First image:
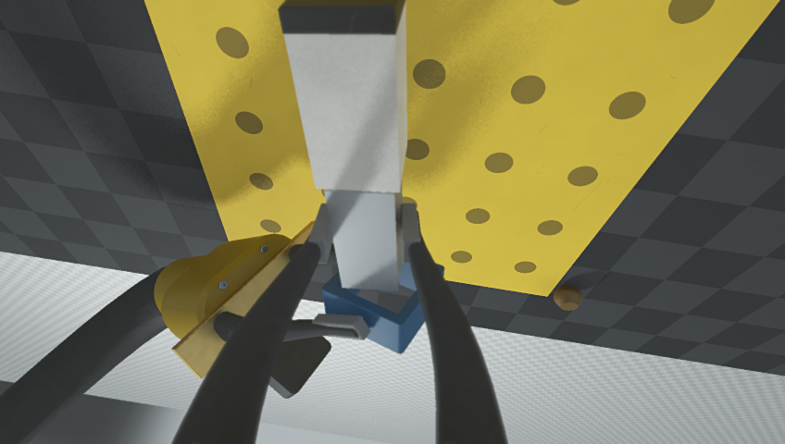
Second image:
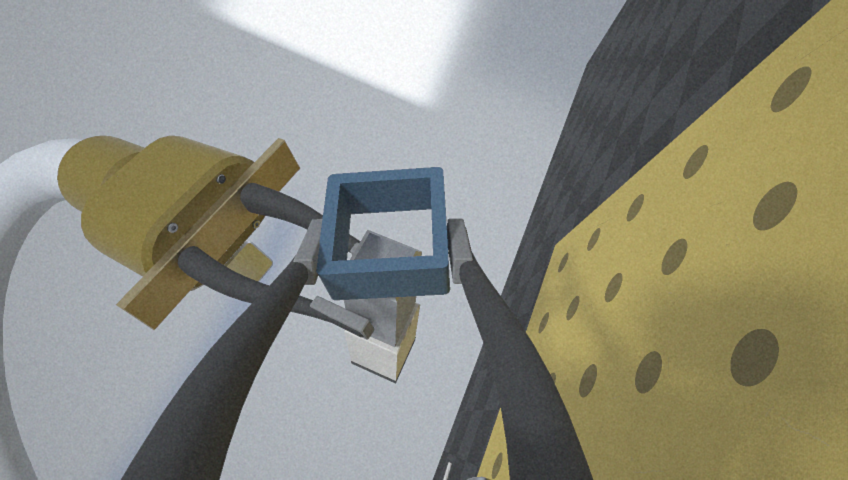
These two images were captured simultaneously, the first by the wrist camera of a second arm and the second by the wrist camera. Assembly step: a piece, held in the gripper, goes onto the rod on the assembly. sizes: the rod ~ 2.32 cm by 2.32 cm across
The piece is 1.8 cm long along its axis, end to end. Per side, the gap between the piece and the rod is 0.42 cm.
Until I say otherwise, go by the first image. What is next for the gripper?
Tilt the piece's back end 2 degrees right and 8 degrees to the far side, pivoting on its leading end. Roll it 24 degrees clockwise, as seen from its back end. Shift the piece 4 mm left. Then guide it straight on.
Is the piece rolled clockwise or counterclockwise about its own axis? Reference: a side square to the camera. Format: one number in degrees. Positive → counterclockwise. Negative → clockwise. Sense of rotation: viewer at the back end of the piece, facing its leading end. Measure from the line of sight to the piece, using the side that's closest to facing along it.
32
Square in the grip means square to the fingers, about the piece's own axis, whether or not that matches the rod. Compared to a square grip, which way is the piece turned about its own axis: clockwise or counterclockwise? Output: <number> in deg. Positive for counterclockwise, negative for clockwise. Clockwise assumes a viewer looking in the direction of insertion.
0
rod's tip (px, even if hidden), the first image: (374, 270)
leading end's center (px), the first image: (384, 277)
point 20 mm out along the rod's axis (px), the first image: (377, 298)
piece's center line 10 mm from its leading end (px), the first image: (385, 293)
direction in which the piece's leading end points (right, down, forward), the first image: [0.00, -0.82, -0.58]
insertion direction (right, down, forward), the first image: [-0.03, -0.72, -0.69]
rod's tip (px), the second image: (381, 262)
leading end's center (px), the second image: (391, 246)
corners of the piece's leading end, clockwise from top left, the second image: (340, 205), (445, 198), (450, 294), (330, 301)
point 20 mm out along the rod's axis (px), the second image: (380, 233)
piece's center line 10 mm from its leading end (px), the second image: (387, 231)
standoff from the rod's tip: 6 mm
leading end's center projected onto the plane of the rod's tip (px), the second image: (391, 255)
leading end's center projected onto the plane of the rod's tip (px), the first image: (384, 267)
